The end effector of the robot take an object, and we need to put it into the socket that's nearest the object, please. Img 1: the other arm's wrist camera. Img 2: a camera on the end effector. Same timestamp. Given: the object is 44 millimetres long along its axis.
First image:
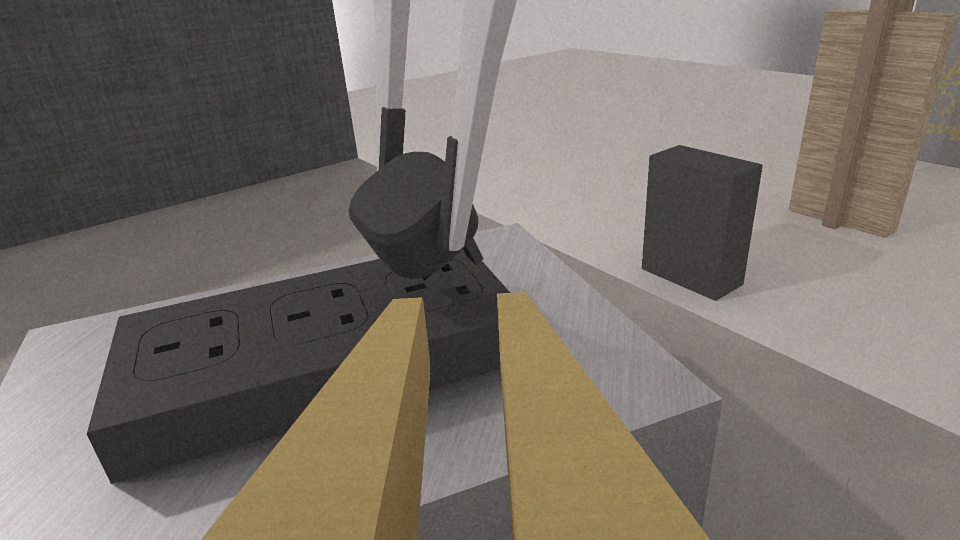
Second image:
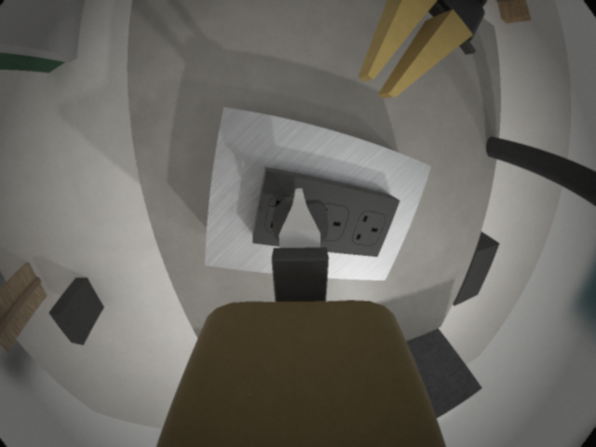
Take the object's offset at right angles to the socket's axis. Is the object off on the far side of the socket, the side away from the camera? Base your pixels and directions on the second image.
No
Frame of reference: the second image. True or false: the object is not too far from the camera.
True
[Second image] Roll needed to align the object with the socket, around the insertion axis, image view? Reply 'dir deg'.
cw 14.4
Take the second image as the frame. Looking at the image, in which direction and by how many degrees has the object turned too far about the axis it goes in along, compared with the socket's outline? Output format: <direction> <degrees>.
counterclockwise 14.4
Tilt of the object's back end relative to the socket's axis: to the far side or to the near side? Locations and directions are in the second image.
Near side
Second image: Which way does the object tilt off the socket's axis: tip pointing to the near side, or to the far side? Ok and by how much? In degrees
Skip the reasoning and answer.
6.6° to the far side
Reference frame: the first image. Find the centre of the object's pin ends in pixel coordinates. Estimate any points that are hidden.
(442, 260)
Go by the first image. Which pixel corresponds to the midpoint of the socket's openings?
(432, 283)
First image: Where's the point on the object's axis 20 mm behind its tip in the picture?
(425, 231)
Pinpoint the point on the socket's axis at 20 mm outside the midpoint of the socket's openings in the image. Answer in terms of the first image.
(427, 240)
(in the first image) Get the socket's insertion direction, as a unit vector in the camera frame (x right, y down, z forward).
[0.06, 0.88, 0.47]
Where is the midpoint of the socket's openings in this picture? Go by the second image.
(285, 216)
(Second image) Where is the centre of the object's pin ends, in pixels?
(280, 219)
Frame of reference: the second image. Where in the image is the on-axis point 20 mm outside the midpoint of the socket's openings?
(288, 224)
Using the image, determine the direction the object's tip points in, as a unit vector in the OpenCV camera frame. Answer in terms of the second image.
[-0.58, -0.12, 0.81]
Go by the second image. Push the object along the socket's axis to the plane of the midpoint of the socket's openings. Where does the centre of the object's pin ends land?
(279, 215)
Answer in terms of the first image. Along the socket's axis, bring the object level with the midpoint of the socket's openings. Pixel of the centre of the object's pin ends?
(445, 280)
